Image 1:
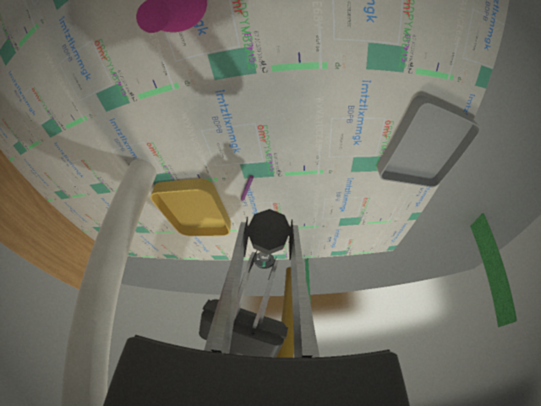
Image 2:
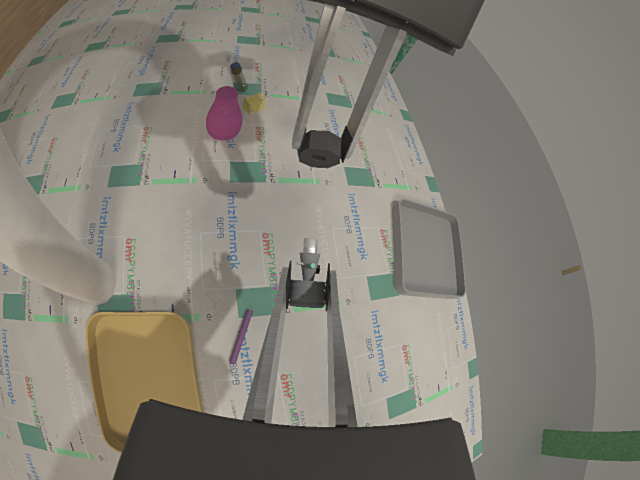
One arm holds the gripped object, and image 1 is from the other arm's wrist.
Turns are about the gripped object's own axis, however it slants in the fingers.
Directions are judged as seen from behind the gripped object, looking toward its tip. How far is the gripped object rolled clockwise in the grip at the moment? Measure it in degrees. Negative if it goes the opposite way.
13.9
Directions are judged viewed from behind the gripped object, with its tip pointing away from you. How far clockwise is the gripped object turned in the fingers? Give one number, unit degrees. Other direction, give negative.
13.9
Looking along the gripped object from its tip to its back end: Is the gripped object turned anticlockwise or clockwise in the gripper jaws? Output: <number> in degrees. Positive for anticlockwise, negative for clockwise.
13.9
